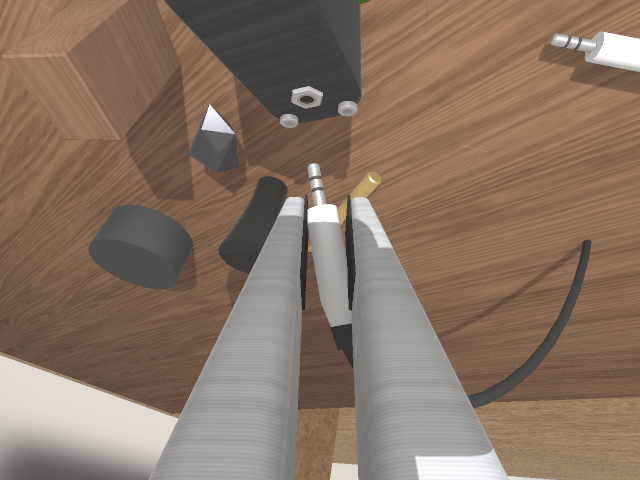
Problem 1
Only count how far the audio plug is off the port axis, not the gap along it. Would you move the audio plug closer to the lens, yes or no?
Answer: Yes
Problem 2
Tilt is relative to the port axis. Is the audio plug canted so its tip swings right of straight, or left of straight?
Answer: Left
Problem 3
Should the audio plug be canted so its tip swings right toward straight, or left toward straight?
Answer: Right
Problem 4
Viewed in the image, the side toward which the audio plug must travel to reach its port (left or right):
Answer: Left
